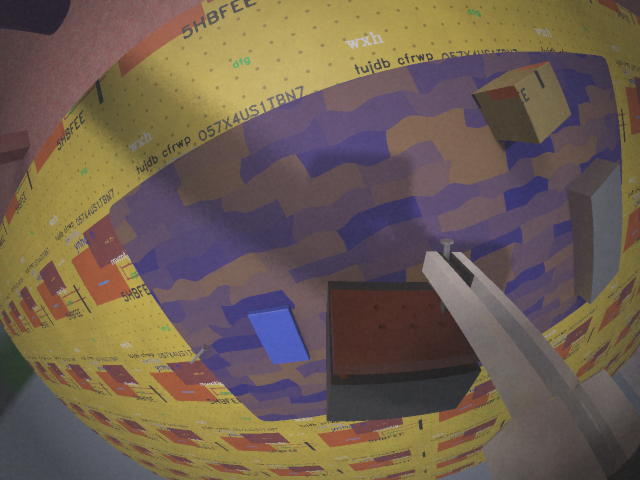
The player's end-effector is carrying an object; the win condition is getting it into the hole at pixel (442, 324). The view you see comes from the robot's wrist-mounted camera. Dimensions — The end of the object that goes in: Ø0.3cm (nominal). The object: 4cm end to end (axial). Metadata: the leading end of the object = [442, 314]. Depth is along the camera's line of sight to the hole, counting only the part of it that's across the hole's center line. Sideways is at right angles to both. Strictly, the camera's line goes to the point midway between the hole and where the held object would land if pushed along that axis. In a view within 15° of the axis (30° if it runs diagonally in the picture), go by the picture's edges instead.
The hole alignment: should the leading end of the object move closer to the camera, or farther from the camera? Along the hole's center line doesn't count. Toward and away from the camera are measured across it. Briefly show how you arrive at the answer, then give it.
Leading end at [442, 314], hole at [442, 324]
Gap along the axis ≈ 1.2 mm
Pushed straight in, it lands at [441, 316]
Its miss has a component of 7.2 px farther from the camera
Scale that way ≈ 1.13 px/mm
Offset = 7.2 / 1.13 = 6.4 mm
Final answer: closer

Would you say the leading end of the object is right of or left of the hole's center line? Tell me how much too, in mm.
left, 1.7 mm

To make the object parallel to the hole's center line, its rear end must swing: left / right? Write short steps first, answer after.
Leading end at [442, 314]
30 mm back along its center line: [446, 260]
If it were straight, that would be at [458, 263]
The difference has a component of 12.2 px left
At about 2.03 px/mm, that's 12.2 / 2.03 = 6.0 mm
Its rear end leans asin(6.0 / 30) = 12° that way, so its leading end points right
Final answer: right
